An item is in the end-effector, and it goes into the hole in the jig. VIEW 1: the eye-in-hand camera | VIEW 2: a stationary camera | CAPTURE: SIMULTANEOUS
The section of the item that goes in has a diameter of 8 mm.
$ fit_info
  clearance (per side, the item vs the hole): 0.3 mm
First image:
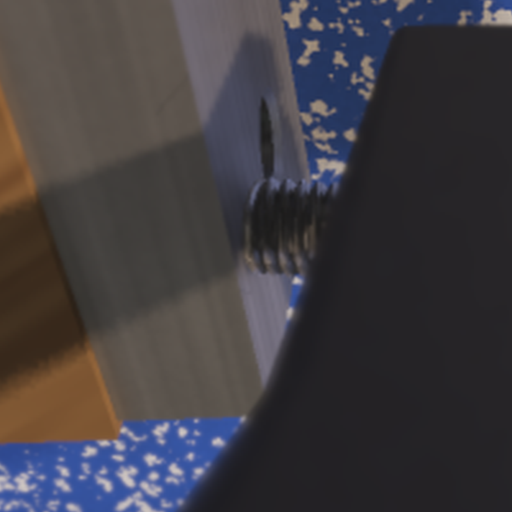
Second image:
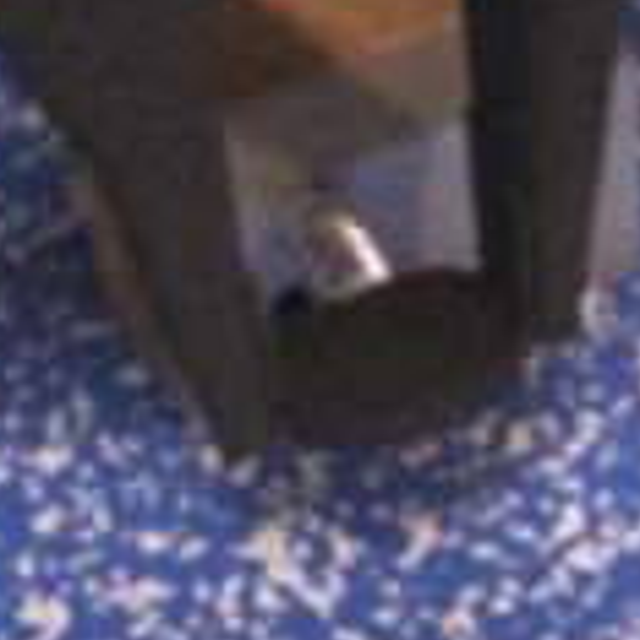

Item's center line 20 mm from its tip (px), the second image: (387, 345)
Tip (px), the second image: (313, 223)
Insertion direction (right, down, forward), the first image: [-1.00, 0.03, -0.03]
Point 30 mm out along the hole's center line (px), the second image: (425, 524)
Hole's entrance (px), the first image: (271, 144)
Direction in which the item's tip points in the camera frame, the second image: [-0.40, -0.54, 0.74]
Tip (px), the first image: (257, 226)
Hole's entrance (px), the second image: (310, 307)
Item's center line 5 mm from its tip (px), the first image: (317, 230)
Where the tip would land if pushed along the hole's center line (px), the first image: (248, 226)
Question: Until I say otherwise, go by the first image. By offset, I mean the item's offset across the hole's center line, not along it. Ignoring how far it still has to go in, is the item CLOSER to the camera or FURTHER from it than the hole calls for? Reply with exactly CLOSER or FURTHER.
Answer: CLOSER
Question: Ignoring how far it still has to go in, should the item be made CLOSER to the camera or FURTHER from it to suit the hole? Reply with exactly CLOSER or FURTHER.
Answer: FURTHER
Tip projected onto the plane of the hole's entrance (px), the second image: (310, 218)
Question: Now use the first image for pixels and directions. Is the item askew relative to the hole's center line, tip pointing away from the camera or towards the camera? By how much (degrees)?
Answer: 6.9 degrees away
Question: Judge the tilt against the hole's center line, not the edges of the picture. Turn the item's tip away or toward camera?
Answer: toward
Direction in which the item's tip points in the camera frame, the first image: [-0.99, -0.07, 0.08]
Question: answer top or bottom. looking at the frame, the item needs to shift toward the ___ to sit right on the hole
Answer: top
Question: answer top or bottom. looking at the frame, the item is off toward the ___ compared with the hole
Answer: bottom
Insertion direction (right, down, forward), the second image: [-0.41, -0.65, 0.64]
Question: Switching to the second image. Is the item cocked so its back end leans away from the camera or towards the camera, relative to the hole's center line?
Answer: Towards
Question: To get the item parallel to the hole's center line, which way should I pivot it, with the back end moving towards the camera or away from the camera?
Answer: Away
